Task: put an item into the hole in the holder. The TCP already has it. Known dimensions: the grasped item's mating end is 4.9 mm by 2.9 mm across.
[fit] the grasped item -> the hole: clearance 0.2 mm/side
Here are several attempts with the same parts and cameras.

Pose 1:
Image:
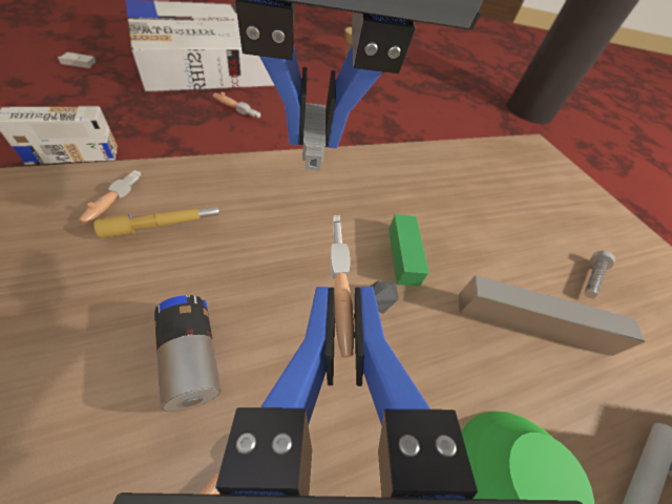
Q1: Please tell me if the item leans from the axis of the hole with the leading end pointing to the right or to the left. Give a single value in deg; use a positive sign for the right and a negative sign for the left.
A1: -3

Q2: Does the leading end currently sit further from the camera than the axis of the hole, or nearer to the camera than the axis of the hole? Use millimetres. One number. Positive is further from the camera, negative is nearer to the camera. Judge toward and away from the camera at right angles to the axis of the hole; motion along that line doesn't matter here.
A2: 0.4

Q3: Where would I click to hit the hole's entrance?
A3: (313, 163)

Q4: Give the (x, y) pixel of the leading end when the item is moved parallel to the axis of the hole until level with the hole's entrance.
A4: (334, 164)

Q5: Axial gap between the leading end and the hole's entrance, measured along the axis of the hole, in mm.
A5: 30.0 mm

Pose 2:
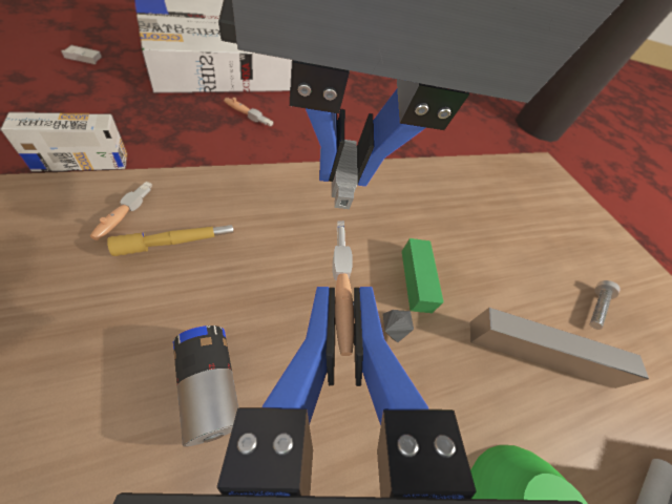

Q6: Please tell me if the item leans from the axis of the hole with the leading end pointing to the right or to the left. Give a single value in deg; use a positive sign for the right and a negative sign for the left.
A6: -2

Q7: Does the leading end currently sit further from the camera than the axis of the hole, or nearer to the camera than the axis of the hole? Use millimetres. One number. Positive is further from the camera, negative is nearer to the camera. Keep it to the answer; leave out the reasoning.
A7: -1.6

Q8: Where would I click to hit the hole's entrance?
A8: (344, 203)

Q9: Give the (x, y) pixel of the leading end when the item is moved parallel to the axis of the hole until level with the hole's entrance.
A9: (340, 201)

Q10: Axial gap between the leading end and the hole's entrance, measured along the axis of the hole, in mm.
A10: 12.0 mm

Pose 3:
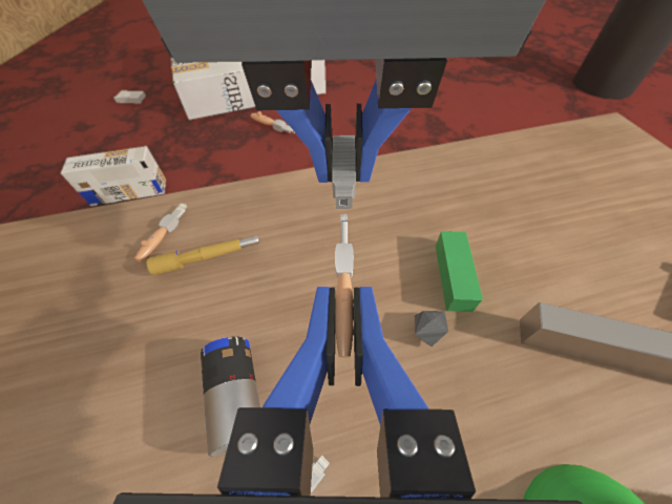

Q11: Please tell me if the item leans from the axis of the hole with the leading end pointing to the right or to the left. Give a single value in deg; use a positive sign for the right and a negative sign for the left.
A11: 0

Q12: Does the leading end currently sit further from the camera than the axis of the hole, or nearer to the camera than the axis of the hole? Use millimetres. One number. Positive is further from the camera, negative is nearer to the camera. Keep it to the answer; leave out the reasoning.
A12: 0.0

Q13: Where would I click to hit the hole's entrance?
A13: (344, 202)

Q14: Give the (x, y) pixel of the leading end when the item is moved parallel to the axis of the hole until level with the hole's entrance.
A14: (344, 202)

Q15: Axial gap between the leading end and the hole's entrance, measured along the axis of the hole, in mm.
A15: 7.2 mm

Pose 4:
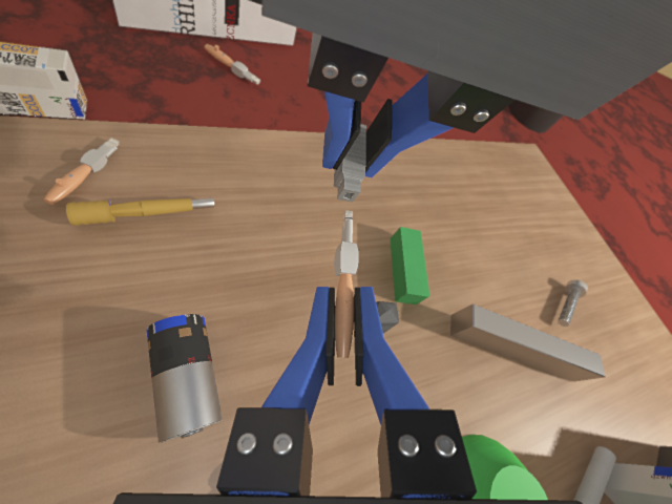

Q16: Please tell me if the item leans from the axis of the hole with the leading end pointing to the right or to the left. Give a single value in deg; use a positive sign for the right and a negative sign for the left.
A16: 0

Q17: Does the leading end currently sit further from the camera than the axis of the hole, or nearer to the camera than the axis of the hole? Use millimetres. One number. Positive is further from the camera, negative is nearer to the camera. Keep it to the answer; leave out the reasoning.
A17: -0.1

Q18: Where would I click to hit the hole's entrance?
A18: (348, 195)

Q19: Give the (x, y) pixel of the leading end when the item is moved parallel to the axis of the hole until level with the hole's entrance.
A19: (348, 195)

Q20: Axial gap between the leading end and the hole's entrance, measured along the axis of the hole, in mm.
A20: 7.9 mm

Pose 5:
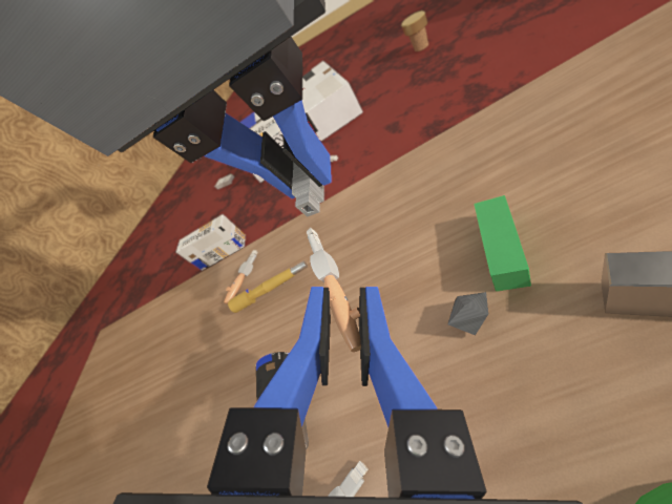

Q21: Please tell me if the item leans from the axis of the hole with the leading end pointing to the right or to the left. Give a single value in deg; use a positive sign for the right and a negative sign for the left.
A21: -17

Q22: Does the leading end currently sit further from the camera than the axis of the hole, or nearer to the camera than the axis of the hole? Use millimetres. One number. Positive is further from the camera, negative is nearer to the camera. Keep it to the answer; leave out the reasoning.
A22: 0.2

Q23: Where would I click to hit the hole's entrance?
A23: (307, 209)

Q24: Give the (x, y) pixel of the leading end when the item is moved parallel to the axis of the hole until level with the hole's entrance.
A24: (311, 209)

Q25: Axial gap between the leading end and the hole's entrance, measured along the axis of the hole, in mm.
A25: 12.1 mm

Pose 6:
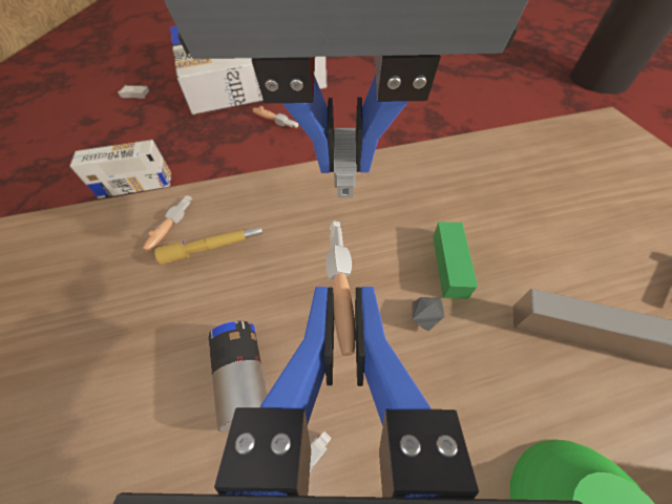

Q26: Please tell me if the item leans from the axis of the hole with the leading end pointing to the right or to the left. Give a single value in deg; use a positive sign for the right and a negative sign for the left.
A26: -6

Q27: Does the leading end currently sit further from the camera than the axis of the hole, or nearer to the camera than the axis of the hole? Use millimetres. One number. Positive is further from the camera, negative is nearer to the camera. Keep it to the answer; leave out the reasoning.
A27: 0.9

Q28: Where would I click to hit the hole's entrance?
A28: (345, 191)

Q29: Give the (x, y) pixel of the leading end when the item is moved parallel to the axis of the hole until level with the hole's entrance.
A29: (334, 193)

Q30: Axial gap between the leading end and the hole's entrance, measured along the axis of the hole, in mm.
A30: 16.4 mm

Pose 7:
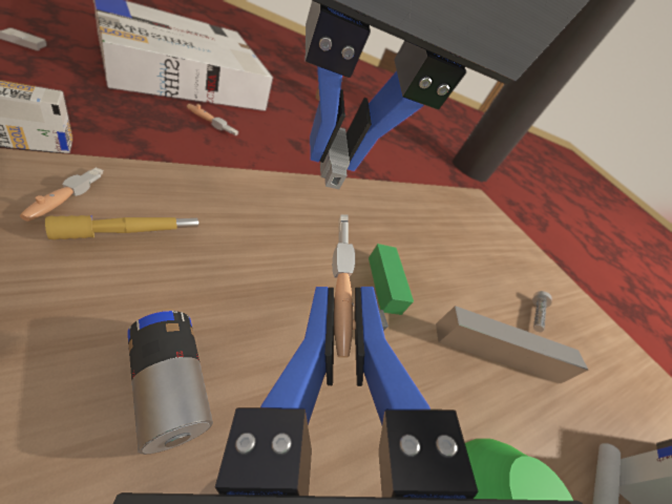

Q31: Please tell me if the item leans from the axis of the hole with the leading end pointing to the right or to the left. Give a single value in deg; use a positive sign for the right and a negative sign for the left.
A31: 5

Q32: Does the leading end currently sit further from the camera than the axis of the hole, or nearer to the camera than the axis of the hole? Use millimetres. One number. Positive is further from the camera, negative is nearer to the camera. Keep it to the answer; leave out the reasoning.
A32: -1.3

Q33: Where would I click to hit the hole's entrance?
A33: (335, 181)

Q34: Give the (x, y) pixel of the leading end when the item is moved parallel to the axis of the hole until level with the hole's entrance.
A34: (339, 178)

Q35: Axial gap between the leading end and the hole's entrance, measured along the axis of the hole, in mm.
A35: 22.7 mm

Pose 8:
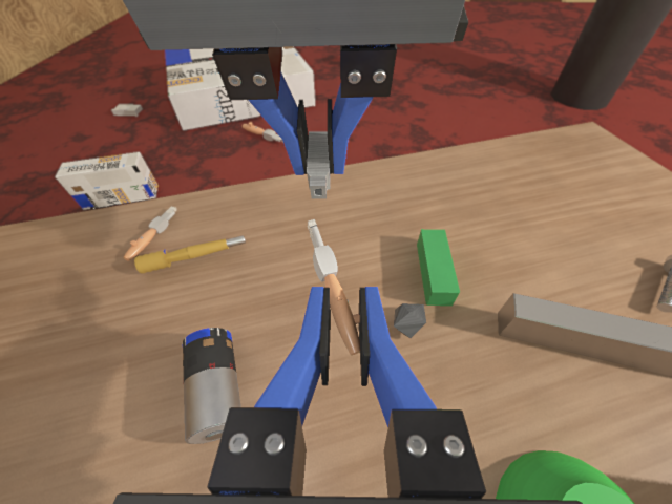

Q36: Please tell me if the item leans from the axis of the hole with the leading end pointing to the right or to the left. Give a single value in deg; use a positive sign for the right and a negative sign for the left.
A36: -18

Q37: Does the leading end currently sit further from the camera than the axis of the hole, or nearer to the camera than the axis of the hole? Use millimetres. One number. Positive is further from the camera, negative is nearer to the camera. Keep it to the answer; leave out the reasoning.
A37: -1.4

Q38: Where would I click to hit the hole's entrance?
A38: (318, 192)

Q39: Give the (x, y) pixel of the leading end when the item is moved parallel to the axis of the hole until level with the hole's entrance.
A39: (312, 190)

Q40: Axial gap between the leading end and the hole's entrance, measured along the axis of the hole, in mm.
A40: 17.8 mm
